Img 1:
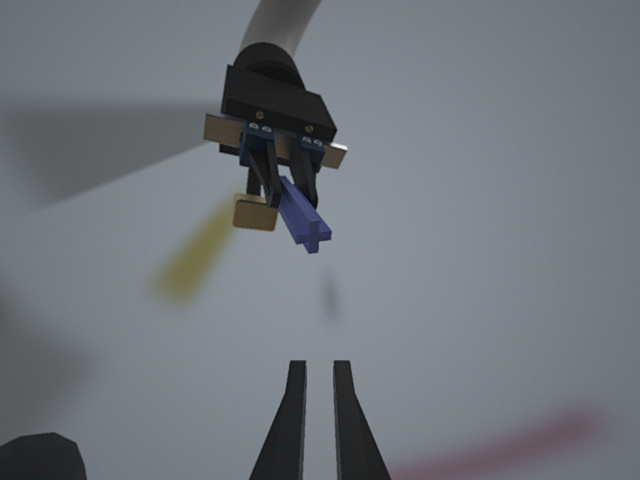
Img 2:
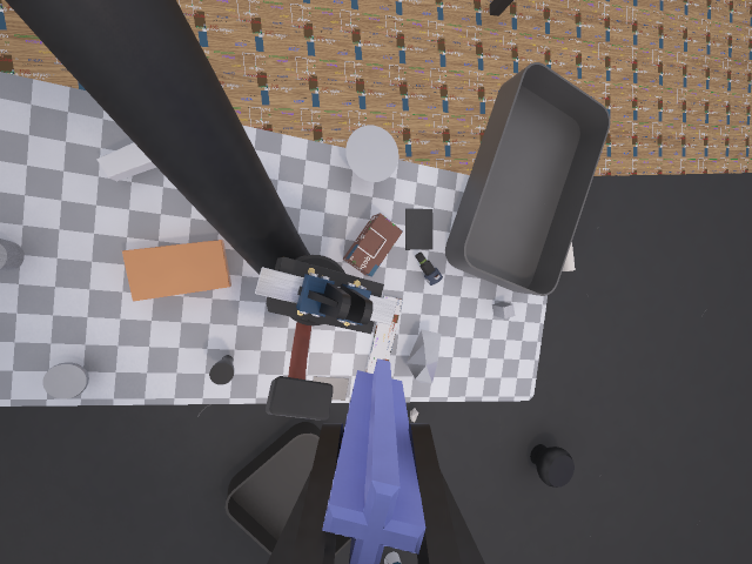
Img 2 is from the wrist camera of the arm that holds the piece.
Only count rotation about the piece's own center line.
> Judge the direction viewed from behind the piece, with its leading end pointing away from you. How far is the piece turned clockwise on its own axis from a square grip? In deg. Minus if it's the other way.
14
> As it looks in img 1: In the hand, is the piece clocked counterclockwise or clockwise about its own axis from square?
Counterclockwise
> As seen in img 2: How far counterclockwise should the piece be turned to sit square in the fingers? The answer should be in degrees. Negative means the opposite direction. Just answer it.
14
